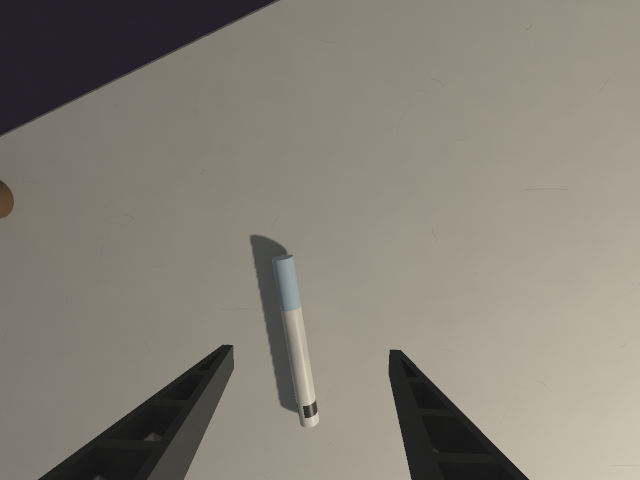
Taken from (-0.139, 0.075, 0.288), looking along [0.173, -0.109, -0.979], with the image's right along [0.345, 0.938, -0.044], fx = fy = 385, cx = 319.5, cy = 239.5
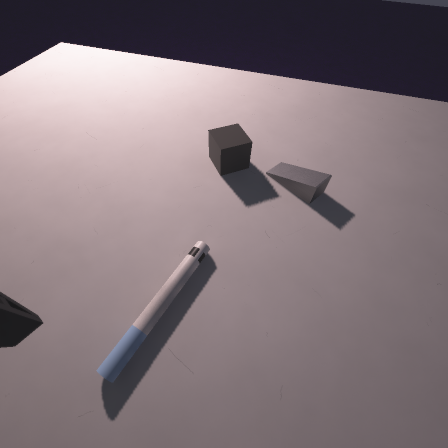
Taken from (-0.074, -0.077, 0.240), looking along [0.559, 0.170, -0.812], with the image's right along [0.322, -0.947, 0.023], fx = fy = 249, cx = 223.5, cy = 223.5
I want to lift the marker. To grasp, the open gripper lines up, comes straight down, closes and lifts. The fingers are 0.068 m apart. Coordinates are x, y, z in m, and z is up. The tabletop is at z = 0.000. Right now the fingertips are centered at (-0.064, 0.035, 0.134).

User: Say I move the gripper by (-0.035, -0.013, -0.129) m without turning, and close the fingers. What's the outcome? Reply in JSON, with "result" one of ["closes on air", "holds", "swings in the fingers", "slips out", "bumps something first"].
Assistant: {"result": "closes on air"}

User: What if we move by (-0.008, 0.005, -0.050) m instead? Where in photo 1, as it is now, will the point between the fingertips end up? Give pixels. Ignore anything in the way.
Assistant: (320, 299)

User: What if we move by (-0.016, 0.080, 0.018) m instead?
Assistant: (498, 279)

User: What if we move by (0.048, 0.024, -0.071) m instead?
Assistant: (380, 357)

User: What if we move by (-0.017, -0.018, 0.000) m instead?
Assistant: (259, 336)
